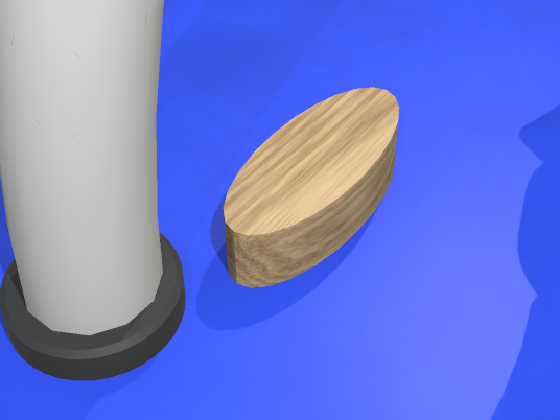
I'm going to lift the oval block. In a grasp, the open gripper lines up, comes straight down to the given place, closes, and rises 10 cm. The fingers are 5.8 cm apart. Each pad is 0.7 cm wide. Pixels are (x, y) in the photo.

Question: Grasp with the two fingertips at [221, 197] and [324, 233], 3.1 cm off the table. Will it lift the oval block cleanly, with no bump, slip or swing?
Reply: Yes
